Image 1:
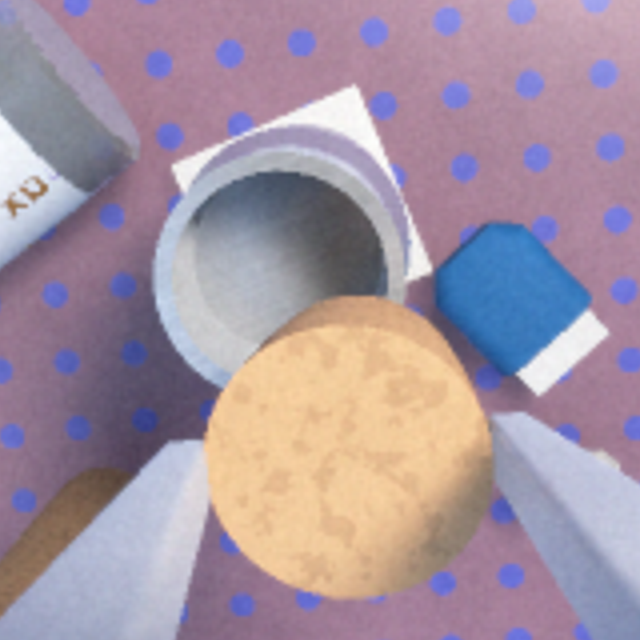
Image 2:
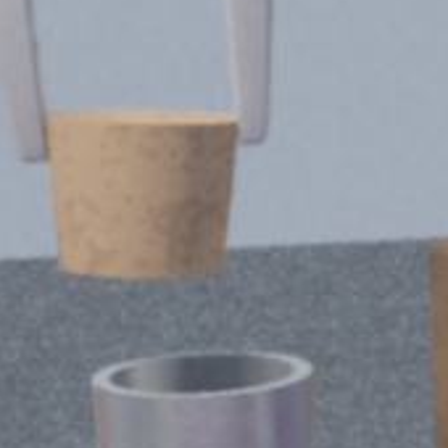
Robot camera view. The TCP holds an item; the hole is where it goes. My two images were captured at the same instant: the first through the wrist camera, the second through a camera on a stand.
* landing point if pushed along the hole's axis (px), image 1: [356, 370]
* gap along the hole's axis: 17 mm
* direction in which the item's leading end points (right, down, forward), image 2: [-0.03, 0.98, 0.20]
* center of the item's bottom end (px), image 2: [141, 267]
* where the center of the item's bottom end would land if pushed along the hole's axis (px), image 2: [147, 358]
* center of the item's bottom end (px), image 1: [358, 396]
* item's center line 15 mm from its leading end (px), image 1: [352, 431]

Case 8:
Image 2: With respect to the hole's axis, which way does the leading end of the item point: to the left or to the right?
left

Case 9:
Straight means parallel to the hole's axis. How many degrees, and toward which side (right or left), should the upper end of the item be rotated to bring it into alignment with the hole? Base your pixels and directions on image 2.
4° to the left
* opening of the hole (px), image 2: [202, 373]

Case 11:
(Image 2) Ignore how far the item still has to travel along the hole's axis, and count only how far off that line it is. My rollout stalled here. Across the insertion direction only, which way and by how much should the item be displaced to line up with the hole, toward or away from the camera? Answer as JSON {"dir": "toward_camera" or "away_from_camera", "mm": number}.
{"dir": "toward_camera", "mm": 16}
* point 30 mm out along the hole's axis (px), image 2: [192, 209]
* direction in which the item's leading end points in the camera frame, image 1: [0.12, -0.23, 0.96]
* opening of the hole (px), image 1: [279, 279]
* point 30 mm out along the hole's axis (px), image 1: [267, 312]
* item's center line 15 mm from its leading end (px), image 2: [142, 186]

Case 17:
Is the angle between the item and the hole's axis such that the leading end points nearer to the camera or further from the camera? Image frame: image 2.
nearer

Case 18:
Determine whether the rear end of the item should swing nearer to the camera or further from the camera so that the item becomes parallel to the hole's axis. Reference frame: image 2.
nearer
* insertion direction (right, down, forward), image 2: [0.04, 0.96, 0.26]
